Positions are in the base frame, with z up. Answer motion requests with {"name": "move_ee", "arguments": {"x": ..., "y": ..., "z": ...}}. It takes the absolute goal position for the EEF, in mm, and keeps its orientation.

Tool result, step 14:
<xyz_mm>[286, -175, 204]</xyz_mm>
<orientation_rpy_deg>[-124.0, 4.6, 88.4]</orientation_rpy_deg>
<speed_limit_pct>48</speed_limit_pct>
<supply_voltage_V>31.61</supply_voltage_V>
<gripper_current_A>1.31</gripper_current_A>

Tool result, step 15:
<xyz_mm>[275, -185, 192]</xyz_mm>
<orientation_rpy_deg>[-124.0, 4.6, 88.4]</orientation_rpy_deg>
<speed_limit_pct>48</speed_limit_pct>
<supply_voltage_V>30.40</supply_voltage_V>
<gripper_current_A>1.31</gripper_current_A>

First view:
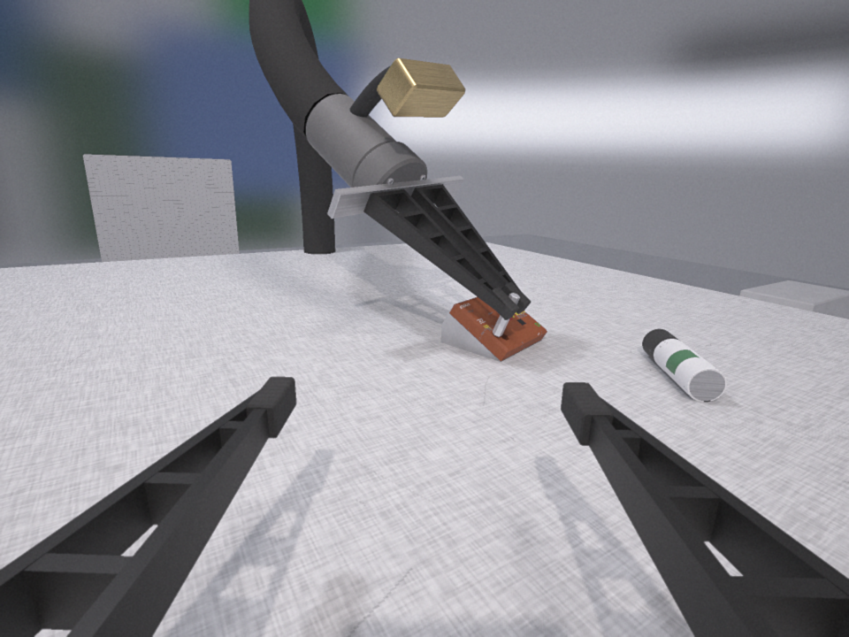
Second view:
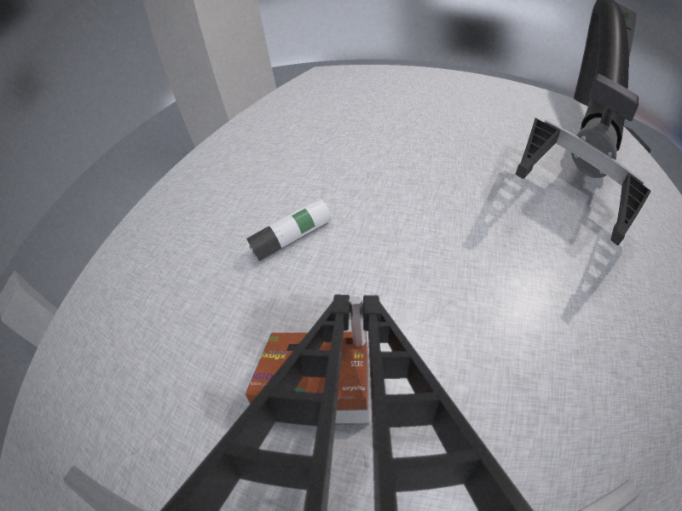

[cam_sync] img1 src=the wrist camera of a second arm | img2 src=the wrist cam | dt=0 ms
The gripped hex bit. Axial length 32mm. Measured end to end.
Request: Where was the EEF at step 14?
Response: [286, -175, 204]
